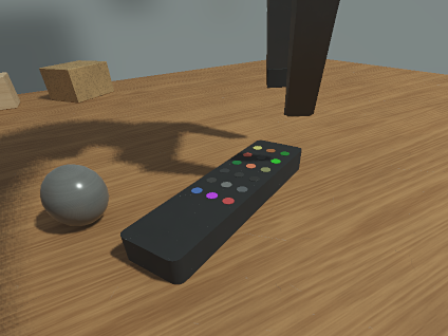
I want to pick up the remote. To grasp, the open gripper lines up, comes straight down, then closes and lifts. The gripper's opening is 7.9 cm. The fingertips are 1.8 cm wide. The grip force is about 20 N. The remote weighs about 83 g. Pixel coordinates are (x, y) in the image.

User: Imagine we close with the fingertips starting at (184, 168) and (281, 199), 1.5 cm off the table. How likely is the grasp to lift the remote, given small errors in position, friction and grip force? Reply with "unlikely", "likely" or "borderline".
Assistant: borderline
